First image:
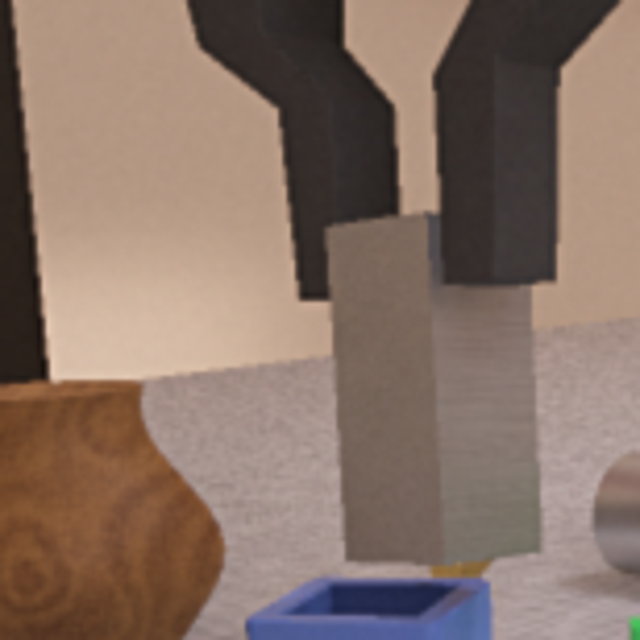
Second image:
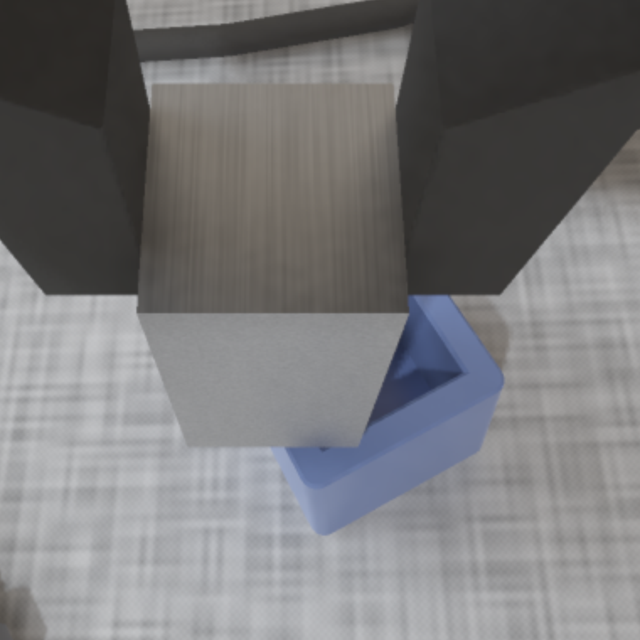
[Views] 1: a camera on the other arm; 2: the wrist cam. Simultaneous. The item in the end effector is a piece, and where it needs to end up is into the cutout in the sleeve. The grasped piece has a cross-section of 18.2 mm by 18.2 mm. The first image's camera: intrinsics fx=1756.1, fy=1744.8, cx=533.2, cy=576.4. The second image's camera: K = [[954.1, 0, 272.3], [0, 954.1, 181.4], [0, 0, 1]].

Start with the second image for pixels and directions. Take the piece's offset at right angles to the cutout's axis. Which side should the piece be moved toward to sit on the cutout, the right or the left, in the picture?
right

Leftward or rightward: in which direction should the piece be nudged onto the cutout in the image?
Rightward

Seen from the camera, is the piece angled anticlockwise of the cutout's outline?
No

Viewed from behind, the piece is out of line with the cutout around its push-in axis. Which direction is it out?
Clockwise

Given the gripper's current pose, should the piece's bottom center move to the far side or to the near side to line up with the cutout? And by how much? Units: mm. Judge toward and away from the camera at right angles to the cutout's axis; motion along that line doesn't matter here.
far side, 3.9 mm

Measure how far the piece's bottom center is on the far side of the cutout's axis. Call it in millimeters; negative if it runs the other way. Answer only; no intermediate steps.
-3.9

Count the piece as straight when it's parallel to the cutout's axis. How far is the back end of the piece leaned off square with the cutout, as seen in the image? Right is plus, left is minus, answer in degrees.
4°

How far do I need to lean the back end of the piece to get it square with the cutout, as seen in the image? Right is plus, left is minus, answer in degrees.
-4°

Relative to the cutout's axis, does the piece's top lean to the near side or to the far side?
near side

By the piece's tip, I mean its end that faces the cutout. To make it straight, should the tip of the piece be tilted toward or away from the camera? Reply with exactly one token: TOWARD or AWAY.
TOWARD

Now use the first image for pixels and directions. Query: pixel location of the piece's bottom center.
(444, 557)

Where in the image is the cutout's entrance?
(371, 598)

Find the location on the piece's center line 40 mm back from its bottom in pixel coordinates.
(428, 247)

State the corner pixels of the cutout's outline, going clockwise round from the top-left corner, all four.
(280, 613), (331, 582), (458, 584), (416, 616)

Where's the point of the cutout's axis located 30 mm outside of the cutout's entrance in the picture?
(357, 372)

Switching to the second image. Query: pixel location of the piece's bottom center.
(272, 364)

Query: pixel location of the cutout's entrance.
(354, 341)

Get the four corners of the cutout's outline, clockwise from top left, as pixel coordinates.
(250, 313), (382, 247), (464, 371), (323, 446)

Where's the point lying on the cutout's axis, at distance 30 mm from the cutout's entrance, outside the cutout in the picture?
(352, 215)

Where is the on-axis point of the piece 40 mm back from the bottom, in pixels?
(272, 210)

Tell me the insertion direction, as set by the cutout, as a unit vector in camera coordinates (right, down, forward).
[0.08, 0.53, 0.85]

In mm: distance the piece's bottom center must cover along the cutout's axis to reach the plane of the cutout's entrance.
5.7 mm

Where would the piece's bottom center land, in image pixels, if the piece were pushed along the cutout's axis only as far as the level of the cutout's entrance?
(276, 382)

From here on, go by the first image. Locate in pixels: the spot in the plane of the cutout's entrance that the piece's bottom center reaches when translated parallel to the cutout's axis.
(446, 599)

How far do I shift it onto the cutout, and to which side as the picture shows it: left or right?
9.8 mm to the left

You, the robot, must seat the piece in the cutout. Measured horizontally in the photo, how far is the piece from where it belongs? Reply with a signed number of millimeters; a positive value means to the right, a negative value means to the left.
+9.8 mm

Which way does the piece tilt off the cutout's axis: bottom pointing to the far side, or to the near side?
near side

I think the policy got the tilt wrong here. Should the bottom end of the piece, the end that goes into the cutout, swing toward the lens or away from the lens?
away
